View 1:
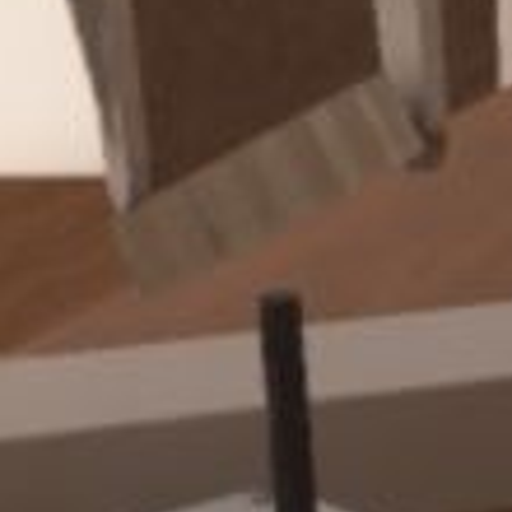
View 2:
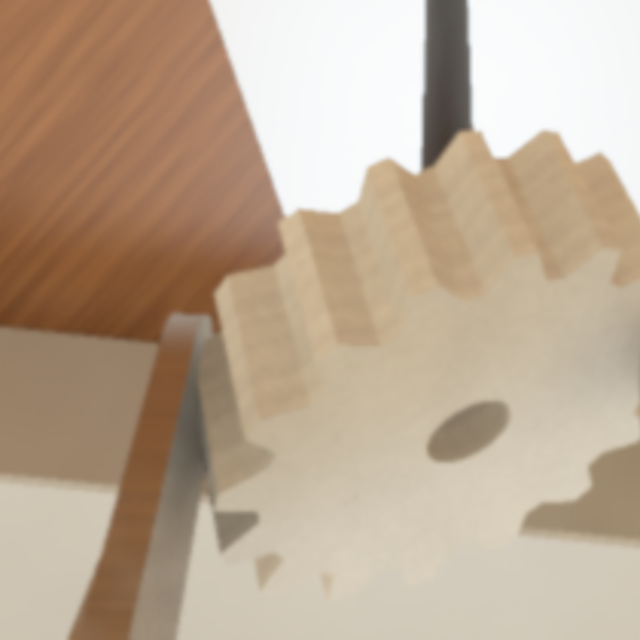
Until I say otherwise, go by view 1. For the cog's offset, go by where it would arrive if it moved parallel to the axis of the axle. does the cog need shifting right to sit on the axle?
no

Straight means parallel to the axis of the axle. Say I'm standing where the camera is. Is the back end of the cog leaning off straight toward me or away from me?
Away

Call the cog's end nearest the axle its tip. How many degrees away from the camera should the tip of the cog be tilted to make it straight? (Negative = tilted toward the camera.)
10°

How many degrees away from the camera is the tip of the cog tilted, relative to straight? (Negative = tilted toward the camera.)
-10°

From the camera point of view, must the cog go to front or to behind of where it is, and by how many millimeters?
To front, 1.8 mm

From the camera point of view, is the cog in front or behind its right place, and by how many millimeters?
Behind, 1.8 mm

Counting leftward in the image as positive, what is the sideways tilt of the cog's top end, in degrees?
24°

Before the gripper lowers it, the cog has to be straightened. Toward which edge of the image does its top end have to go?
Right

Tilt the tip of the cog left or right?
Left
